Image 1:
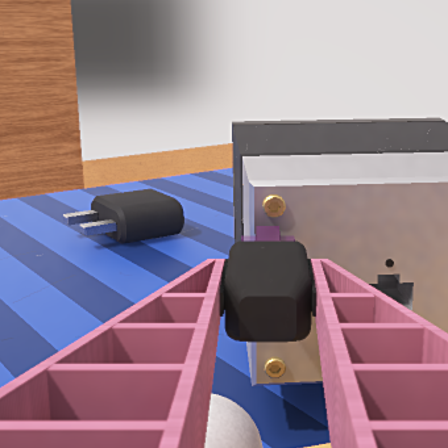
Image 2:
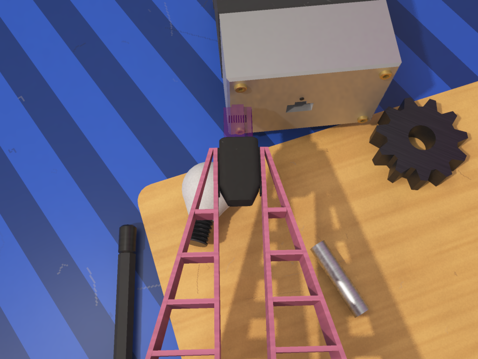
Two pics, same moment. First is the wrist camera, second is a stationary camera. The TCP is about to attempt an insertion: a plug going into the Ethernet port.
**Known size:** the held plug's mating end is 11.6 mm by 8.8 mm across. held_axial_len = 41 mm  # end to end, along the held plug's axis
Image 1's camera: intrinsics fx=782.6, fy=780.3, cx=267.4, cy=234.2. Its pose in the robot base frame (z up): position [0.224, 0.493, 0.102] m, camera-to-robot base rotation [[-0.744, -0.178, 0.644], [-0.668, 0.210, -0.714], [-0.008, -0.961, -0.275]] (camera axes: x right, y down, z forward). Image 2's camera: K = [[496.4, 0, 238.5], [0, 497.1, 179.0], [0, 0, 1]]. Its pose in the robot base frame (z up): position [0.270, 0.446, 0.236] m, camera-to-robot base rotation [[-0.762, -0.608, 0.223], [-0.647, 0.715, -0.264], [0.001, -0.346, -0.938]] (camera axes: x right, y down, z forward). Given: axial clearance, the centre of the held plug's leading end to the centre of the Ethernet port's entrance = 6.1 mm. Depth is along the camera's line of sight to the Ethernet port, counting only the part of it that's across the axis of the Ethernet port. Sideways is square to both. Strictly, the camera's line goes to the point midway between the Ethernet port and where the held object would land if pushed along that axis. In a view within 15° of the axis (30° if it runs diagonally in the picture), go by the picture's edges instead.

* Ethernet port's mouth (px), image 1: (388, 297)
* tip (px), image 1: (267, 250)
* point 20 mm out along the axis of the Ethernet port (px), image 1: (409, 330)
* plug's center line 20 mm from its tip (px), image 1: (267, 279)
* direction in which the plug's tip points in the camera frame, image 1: [0.00, -0.27, 0.96]
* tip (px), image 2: (237, 110)
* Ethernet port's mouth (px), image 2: (299, 107)
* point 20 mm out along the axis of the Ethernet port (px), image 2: (306, 148)
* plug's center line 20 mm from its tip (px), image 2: (238, 154)
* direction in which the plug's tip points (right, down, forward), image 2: [-0.03, -0.94, 0.35]
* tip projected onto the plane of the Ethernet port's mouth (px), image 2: (235, 97)
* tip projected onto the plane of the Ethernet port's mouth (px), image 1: (265, 242)
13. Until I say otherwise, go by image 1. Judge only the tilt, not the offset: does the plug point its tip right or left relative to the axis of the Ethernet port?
right
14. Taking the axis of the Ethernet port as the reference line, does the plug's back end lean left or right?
left
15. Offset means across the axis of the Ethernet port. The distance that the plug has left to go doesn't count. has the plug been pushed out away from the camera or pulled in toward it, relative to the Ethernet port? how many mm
pulled in toward the camera, 25.1 mm
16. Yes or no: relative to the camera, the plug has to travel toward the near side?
No
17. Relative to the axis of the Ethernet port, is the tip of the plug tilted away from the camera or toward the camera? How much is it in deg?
2 degrees away
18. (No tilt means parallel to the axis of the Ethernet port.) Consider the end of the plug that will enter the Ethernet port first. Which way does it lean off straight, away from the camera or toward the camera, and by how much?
Away from the camera, 2°
